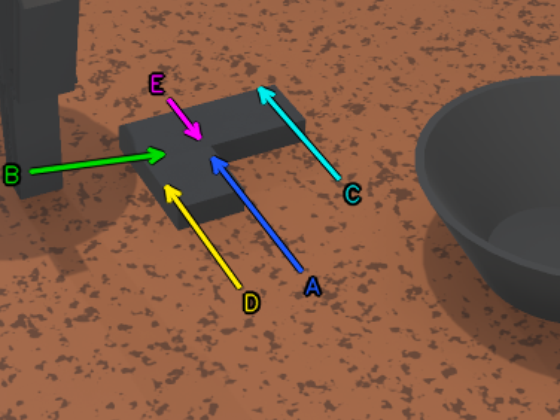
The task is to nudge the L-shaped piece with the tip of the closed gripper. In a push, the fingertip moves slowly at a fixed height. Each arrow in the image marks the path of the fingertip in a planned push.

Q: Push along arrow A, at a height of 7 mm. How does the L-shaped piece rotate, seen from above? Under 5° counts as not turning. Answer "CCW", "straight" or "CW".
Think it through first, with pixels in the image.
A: The push goes from (300, 270) to (213, 159).
In the image, it goes mostly up.
The center of mass is at (207, 149).
The push's line passes through the center of mass.
Pushing up, through the center of mass, slides it with almost no turn.
Answer: straight
